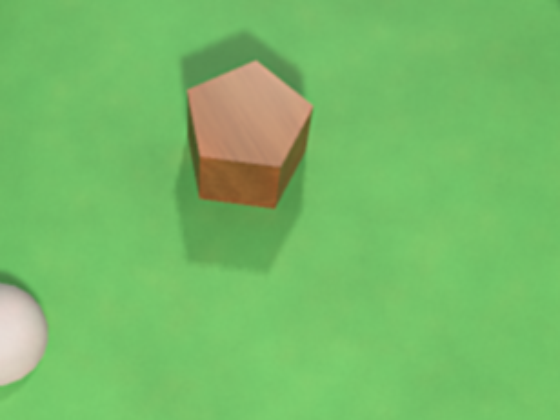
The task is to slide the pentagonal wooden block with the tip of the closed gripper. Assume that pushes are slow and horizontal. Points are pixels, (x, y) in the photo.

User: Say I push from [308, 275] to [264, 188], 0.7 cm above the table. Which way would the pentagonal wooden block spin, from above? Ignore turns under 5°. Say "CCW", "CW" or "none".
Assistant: none
